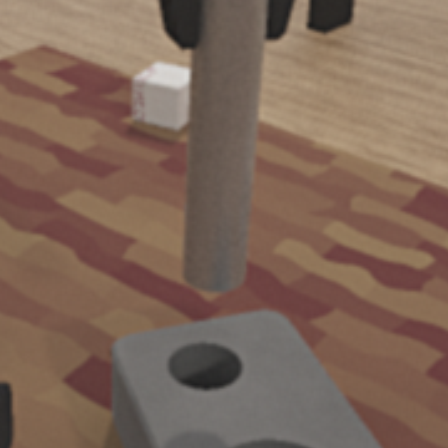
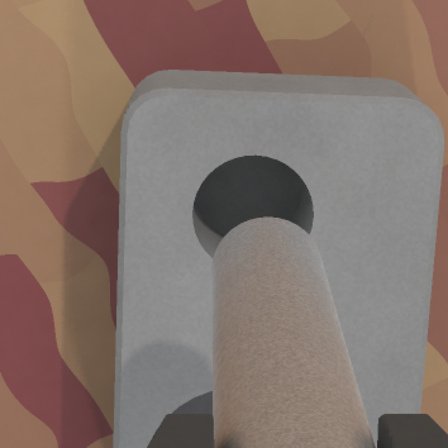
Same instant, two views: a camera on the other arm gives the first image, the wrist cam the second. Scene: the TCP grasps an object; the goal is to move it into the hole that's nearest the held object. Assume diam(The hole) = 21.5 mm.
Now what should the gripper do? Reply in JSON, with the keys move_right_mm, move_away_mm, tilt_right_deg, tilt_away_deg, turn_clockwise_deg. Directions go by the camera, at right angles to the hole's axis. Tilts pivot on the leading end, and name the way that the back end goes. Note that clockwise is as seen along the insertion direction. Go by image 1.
{"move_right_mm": -1.2, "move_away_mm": 0.6, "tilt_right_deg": 0, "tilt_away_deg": 2, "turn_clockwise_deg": 0}
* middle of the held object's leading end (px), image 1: (213, 273)
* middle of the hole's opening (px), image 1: (205, 365)
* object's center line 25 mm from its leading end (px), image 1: (218, 193)
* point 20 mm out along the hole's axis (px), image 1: (207, 308)
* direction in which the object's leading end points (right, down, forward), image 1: [-0.04, 0.83, 0.56]
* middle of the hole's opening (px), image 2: (253, 214)
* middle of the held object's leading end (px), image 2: (267, 270)
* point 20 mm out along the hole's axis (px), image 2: (258, 244)
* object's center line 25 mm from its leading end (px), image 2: (275, 328)
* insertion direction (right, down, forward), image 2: [0.00, -0.25, 0.97]
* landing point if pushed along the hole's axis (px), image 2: (257, 220)
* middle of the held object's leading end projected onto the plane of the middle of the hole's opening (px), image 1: (209, 367)
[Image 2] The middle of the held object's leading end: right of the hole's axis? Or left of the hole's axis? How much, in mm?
1 mm right
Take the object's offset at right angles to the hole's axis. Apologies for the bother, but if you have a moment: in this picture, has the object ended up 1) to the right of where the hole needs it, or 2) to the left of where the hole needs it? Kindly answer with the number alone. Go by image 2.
1
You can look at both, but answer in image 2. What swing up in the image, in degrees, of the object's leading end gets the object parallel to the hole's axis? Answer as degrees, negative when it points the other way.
-2
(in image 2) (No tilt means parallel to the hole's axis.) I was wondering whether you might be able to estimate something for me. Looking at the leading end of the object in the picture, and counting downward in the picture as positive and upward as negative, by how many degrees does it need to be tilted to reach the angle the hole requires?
+2°
